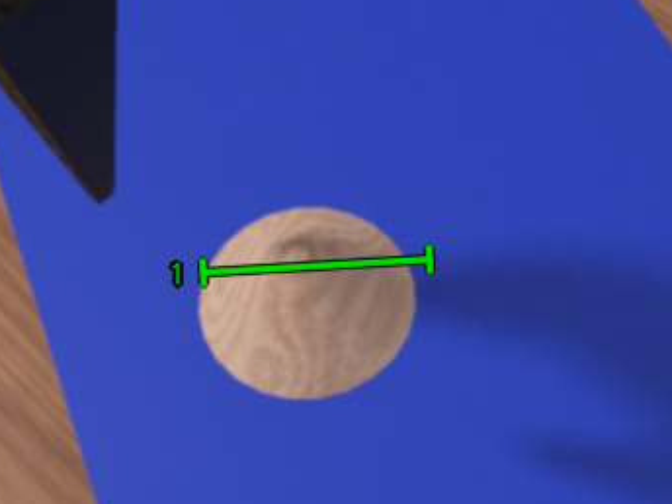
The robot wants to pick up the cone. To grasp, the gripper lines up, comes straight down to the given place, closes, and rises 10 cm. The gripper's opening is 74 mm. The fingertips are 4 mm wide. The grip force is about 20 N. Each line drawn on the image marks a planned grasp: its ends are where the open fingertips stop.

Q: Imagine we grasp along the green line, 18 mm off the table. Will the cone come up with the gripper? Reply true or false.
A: false
